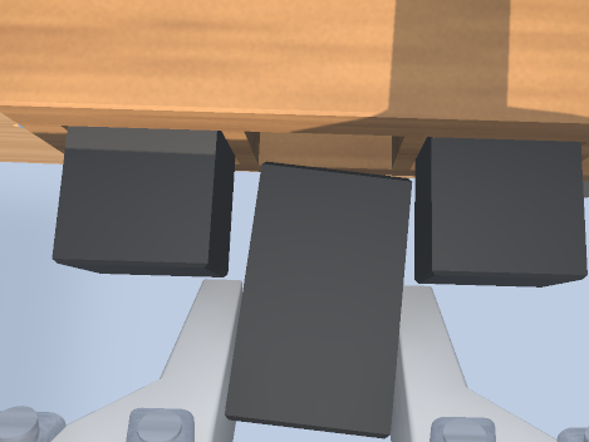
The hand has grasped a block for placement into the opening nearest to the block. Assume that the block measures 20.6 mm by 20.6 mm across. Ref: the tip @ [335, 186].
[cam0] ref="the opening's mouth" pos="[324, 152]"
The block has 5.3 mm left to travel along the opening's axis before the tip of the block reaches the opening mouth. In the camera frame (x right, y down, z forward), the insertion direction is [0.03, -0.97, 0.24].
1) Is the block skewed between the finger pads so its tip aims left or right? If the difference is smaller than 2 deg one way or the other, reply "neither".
right
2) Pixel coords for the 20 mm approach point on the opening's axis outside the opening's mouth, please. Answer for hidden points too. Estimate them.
[320, 286]
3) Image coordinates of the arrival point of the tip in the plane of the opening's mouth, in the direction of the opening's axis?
[336, 152]
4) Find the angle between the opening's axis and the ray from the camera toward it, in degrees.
76.9
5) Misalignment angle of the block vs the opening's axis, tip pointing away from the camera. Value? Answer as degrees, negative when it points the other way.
3.5
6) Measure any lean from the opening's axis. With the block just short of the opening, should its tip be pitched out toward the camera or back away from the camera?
Out toward the camera
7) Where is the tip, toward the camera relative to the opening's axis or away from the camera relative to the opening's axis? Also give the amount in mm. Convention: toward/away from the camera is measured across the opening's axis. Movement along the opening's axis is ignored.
0 mm
